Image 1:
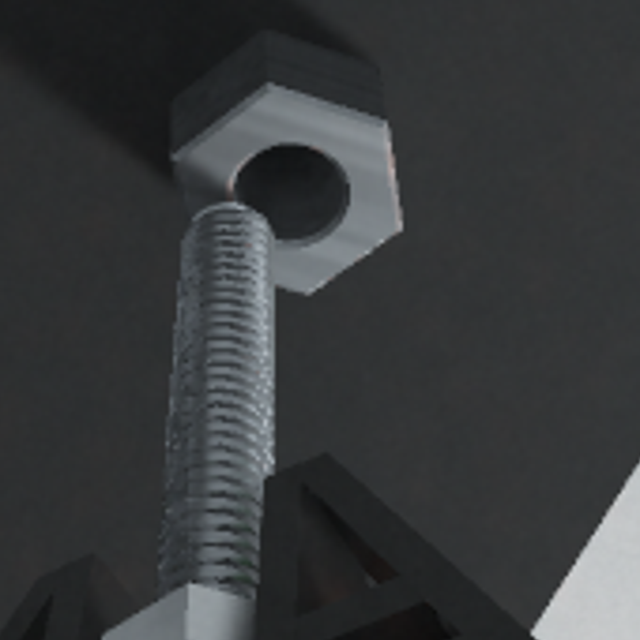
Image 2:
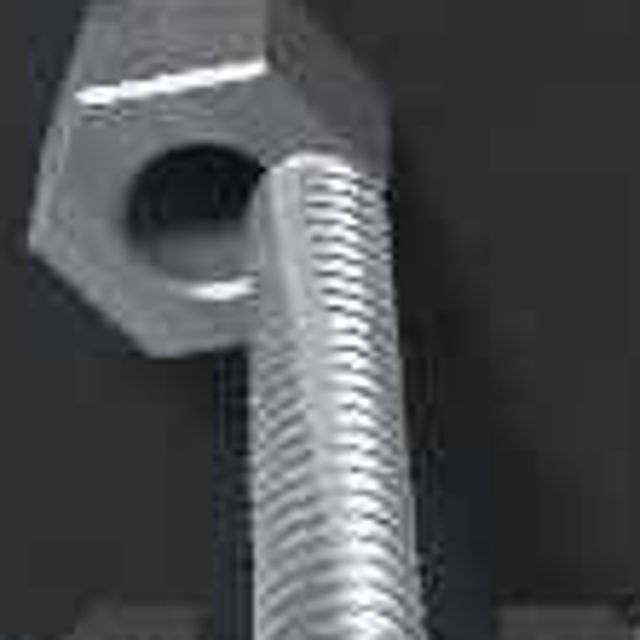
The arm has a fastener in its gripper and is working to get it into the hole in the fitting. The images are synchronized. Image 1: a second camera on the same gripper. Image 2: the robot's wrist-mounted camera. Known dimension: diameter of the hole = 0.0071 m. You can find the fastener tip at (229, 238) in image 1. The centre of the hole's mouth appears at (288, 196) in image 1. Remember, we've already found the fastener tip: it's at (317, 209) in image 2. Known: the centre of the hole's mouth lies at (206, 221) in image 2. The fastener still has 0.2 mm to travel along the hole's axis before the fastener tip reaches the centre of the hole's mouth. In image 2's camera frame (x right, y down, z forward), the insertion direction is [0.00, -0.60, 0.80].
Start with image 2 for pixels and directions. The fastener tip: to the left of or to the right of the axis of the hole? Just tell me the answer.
right
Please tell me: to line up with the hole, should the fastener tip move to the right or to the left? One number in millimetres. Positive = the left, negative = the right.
4.7
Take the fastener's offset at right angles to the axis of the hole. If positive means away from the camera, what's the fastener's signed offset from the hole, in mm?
-1.1 mm
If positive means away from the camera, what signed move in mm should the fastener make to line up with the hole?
+1.1 mm
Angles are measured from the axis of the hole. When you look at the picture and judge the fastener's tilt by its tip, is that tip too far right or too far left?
The tip is too far left.
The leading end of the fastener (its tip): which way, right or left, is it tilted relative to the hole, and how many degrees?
Left, 2.1°
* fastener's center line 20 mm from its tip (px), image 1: (220, 431)
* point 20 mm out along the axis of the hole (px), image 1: (301, 380)
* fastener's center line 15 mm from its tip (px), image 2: (327, 418)
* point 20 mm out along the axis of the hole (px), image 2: (182, 512)
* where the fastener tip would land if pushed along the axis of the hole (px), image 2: (317, 206)
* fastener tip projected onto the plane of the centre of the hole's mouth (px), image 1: (229, 236)
